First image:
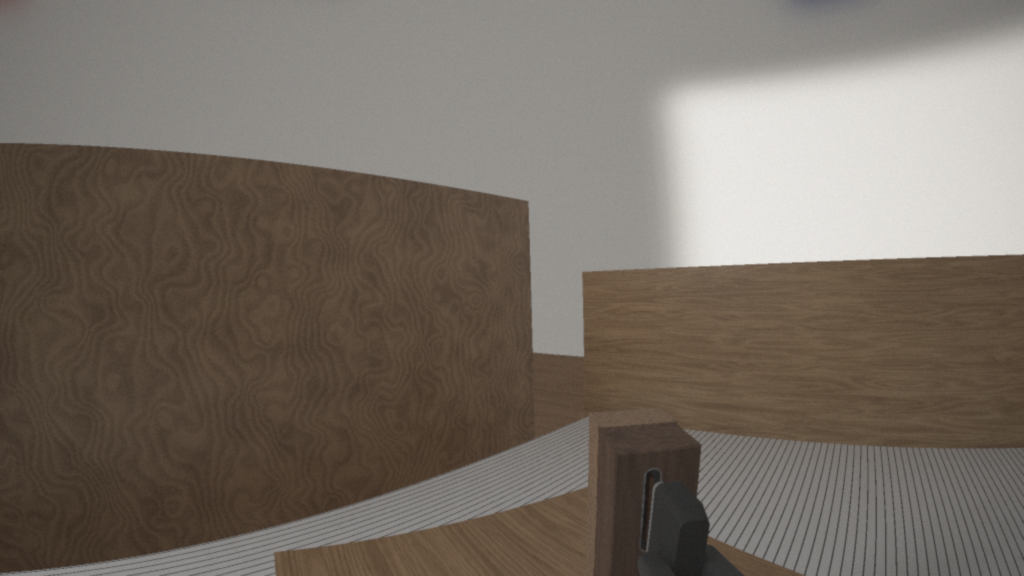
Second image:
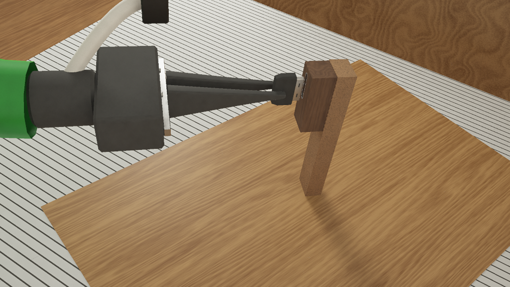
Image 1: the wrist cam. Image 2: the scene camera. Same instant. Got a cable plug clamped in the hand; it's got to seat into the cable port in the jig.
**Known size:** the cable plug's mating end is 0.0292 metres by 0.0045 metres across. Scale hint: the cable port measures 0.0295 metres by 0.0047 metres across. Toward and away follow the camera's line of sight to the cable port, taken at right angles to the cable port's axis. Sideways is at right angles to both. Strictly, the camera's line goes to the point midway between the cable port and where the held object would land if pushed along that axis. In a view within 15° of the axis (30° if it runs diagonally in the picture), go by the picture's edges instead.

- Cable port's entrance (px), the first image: [650, 512]
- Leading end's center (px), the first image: [655, 523]
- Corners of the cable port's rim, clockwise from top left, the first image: [645, 471], [660, 469], [654, 549], [640, 550]
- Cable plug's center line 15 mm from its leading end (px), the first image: [671, 547]
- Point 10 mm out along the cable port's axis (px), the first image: [659, 527]
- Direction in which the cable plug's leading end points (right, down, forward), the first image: [-0.01, 0.01, 1.00]
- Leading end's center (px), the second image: [301, 88]
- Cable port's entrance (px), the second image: [304, 85]
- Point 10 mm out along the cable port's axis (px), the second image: [294, 86]
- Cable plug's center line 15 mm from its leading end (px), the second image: [286, 89]
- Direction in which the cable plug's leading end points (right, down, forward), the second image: [0.97, -0.06, 0.22]
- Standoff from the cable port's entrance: 3 mm
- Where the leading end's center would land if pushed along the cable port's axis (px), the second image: [304, 88]
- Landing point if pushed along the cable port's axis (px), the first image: [653, 519]
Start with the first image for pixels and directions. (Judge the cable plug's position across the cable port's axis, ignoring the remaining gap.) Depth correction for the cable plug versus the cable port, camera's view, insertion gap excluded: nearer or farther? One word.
nearer
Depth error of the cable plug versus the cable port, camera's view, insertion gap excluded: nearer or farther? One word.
farther
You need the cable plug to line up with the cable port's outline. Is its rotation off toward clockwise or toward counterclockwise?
It's off toward clockwise.
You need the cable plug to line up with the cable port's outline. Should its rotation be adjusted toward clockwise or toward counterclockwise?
It should be adjusted toward counterclockwise.
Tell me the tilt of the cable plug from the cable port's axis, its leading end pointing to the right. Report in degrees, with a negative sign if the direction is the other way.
-1
